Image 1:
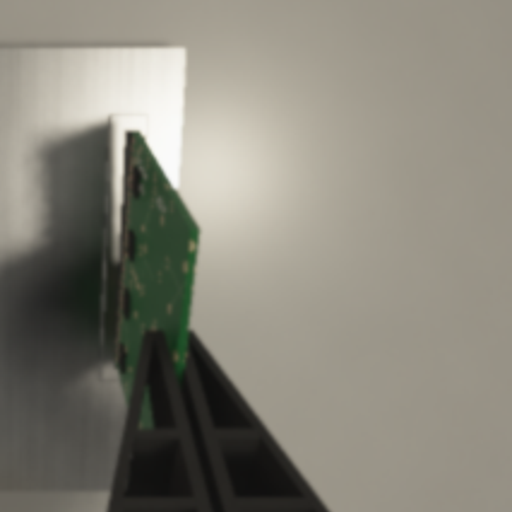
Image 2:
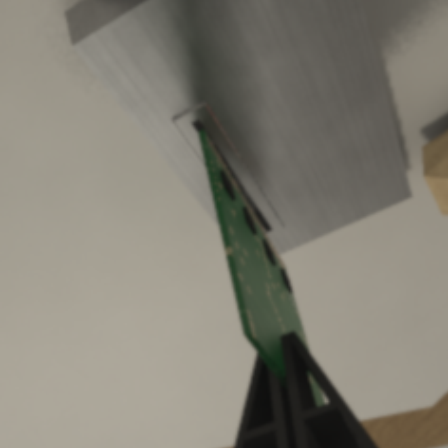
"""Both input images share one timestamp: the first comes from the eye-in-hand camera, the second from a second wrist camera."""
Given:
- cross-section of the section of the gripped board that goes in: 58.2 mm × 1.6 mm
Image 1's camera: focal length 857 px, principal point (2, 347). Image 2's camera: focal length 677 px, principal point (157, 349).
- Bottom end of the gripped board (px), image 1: (126, 253)
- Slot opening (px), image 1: (123, 254)
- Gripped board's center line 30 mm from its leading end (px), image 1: (147, 309)
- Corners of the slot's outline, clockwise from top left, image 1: (123, 130), (133, 130), (122, 367), (113, 367)
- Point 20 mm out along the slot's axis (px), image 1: (135, 272)
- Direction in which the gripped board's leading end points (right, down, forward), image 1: [-0.01, -0.48, 0.88]
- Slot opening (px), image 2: (237, 183)
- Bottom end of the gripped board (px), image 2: (246, 205)
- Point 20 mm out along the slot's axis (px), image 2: (256, 242)
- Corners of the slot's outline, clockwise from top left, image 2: (191, 123), (199, 119), (272, 229), (266, 232)
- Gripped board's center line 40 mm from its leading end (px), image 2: (276, 320)
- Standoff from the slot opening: 6.9 mm
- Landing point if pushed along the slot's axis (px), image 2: (239, 185)
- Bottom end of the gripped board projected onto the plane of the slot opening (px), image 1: (122, 248)
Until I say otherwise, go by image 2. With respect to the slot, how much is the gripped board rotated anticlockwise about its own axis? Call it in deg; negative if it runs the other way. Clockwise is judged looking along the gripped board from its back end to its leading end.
0
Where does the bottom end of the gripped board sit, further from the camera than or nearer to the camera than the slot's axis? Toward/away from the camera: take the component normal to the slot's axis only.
Further
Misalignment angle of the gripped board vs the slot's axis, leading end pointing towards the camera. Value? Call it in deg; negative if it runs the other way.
-11
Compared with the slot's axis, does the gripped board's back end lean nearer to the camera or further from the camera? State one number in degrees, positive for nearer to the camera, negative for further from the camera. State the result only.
11
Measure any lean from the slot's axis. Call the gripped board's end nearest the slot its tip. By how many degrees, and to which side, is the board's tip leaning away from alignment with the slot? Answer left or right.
2 degrees, right
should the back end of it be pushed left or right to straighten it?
right
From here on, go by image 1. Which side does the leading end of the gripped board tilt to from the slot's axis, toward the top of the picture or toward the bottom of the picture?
Up
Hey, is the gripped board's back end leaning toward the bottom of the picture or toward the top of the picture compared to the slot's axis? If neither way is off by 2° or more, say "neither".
Down
